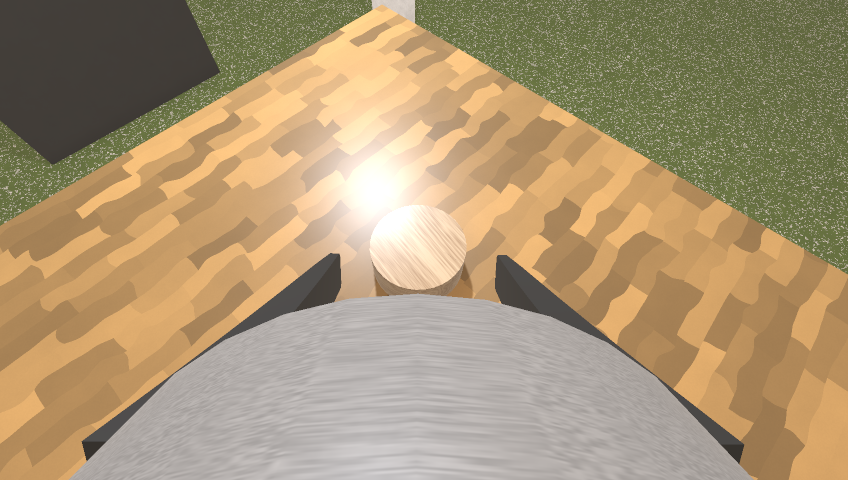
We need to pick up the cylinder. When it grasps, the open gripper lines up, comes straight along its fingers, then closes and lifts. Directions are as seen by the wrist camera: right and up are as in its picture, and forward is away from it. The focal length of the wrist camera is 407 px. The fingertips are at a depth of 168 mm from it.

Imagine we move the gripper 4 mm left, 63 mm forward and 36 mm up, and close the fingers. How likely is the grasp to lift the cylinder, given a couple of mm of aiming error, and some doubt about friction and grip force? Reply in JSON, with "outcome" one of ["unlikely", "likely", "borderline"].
{"outcome": "unlikely"}

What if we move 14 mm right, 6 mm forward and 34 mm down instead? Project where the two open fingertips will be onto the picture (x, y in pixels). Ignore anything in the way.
(377, 348) and (526, 349)

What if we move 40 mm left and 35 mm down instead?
(244, 355) and (400, 356)

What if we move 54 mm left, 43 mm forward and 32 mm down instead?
(253, 325) and (376, 326)

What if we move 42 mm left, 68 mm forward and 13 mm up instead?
(291, 238) and (402, 239)

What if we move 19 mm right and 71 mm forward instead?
(397, 260) and (506, 261)

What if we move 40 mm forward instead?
(356, 263) and (482, 265)
